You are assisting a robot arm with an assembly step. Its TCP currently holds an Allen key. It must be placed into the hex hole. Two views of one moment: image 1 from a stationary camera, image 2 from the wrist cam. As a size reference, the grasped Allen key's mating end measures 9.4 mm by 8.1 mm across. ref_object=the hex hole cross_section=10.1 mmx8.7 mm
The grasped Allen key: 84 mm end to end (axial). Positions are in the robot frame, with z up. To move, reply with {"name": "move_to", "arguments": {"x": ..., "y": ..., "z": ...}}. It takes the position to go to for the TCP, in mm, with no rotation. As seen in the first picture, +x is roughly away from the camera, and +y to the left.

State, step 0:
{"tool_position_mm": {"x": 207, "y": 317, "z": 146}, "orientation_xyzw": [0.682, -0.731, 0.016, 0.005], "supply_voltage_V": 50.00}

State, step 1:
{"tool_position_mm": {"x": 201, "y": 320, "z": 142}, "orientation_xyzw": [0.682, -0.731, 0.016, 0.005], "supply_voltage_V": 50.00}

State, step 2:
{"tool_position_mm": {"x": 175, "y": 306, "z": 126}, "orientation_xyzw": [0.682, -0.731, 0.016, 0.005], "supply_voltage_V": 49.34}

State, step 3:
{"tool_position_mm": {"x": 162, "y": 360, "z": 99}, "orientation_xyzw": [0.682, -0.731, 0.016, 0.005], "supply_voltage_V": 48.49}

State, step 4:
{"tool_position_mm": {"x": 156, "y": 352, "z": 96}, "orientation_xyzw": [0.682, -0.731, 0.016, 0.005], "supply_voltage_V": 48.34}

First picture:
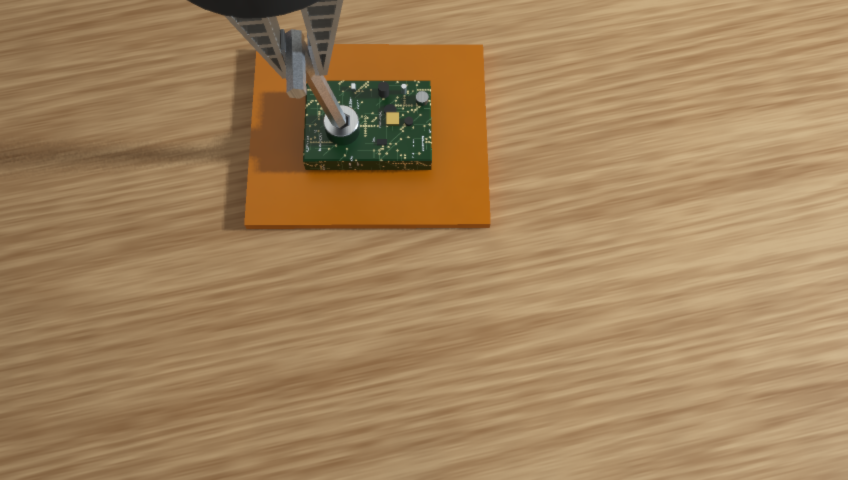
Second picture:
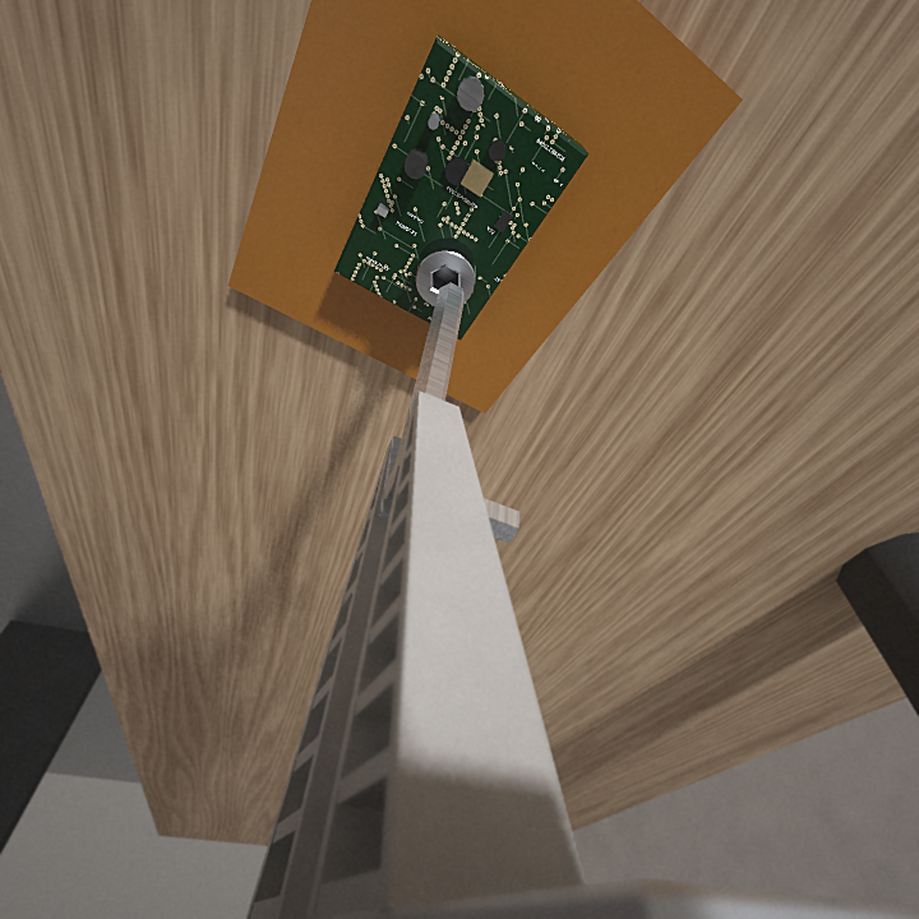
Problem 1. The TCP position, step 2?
{"x": 175, "y": 306, "z": 126}

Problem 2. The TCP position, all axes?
{"x": 156, "y": 352, "z": 96}

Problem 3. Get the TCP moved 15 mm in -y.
{"name": "move_to", "arguments": {"x": 156, "y": 337, "z": 96}}

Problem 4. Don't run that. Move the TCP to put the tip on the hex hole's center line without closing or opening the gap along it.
{"name": "move_to", "arguments": {"x": 159, "y": 351, "z": 96}}
